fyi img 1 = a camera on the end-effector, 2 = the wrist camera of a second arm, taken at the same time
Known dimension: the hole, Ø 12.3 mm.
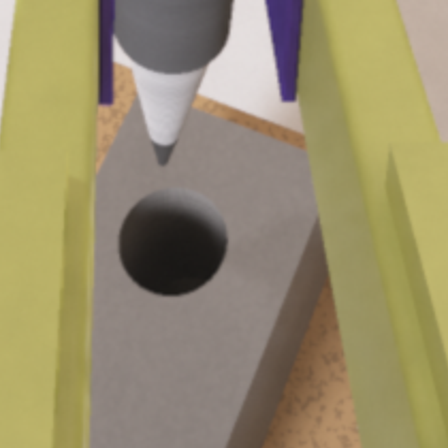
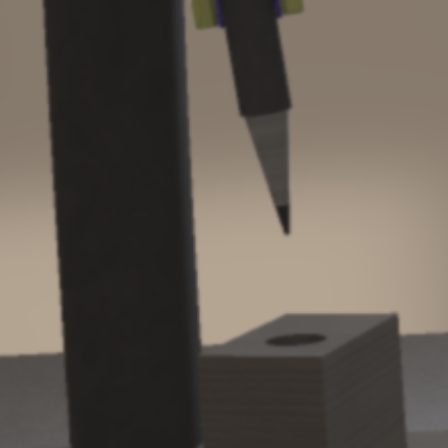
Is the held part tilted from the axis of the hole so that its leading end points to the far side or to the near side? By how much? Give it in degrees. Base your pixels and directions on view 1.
4° to the near side
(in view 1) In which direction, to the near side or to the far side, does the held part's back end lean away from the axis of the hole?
Far side
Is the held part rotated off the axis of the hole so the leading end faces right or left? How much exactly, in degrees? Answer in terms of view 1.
7° left
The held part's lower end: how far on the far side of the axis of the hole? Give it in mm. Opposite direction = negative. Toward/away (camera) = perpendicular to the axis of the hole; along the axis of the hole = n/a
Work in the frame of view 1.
0.6
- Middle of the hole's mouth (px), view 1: [172, 240]
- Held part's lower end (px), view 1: [162, 161]
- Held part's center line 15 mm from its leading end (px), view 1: [168, 81]
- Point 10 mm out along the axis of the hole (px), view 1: [166, 207]
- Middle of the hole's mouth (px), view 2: [295, 339]
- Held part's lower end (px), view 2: [287, 234]
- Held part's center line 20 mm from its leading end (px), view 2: [270, 134]
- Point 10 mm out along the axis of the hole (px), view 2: [292, 288]
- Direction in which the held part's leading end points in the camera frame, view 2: [0.16, 0.98, 0.12]
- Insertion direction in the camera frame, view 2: [0.07, 1.00, 0.01]
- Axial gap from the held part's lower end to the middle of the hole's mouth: 20.7 mm
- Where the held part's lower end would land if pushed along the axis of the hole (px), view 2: [294, 340]
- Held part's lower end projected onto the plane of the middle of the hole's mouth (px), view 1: [176, 234]
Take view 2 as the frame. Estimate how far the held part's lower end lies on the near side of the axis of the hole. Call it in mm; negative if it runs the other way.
0.7
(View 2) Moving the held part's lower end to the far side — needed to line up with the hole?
Yes
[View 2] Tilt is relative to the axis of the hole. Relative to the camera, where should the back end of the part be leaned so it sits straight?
Away from the camera
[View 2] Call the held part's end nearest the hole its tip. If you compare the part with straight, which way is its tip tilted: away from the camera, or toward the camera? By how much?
Away from the camera, 6 degrees
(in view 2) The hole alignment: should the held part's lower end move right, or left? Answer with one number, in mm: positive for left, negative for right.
-0.3
